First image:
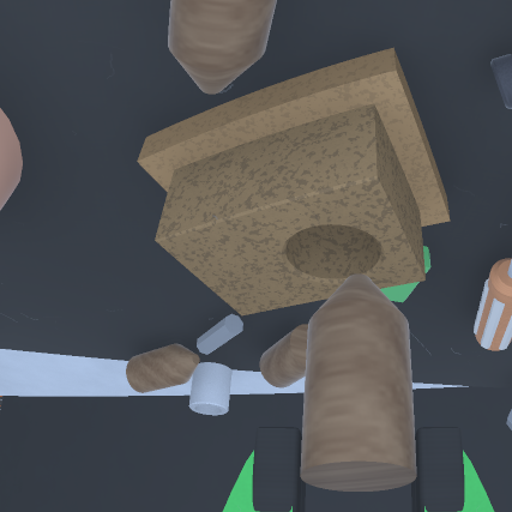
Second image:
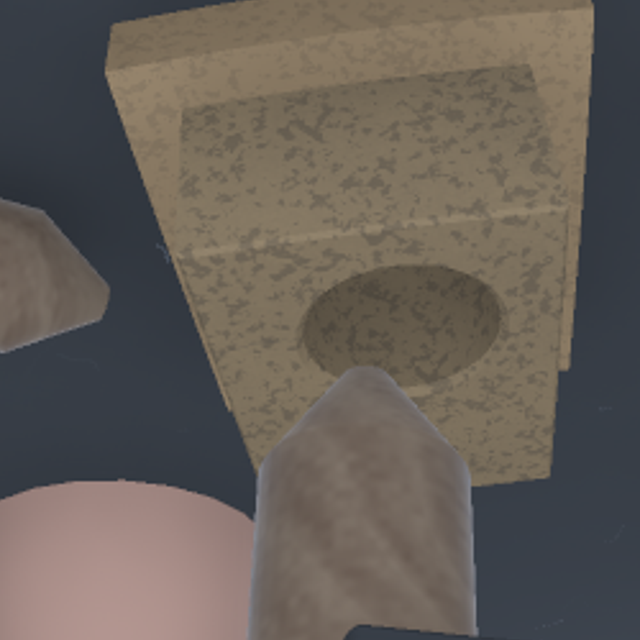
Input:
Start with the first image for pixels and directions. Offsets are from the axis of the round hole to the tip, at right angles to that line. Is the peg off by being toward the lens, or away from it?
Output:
Toward the lens, 9 mm.
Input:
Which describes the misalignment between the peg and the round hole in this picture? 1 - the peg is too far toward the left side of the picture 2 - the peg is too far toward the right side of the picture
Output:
2
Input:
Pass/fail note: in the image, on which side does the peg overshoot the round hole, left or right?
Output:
Right
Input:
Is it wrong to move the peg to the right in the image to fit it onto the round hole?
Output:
Yes
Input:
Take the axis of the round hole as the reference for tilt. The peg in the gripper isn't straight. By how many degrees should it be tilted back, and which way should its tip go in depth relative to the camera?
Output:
5°, tip toward the camera
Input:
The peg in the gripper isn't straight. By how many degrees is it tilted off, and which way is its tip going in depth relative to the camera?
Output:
5°, tip away from the camera
